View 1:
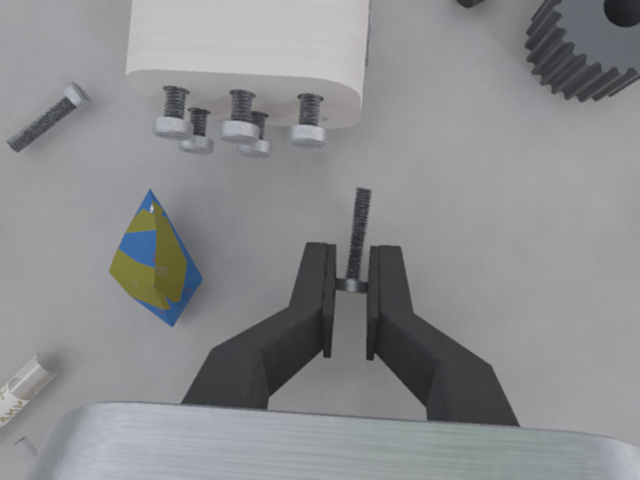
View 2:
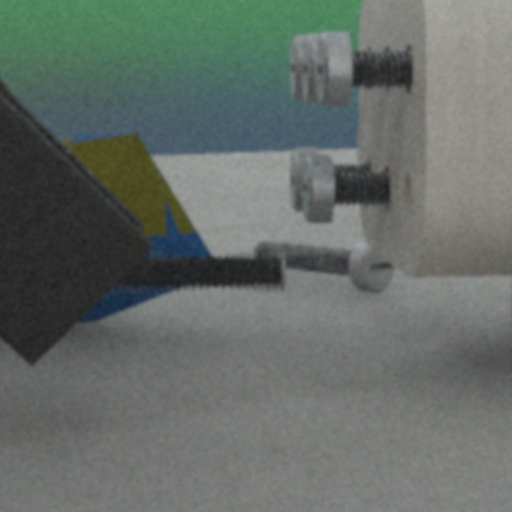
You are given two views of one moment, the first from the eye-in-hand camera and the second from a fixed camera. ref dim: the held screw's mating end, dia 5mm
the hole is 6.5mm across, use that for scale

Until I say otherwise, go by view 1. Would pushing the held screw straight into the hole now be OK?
No. Swing the held screw's back end 3° right, pivoting on its tip. Shift the held screw 15 mm left and 6 mm toward the camera. Then slide it straight in.
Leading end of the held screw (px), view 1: [364, 188]
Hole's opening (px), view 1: [316, 118]
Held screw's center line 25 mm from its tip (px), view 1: [352, 275]
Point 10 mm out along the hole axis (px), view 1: [313, 154]
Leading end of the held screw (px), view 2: [284, 271]
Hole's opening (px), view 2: [407, 198]
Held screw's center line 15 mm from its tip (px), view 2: [156, 272]
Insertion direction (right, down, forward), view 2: [0.99, -0.01, 0.11]
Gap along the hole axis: 17 mm
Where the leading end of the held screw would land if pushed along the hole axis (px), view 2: [429, 269]
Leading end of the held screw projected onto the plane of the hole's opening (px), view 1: [369, 128]
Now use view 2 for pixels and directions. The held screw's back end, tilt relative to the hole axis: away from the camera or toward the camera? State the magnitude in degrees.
Away, 3°
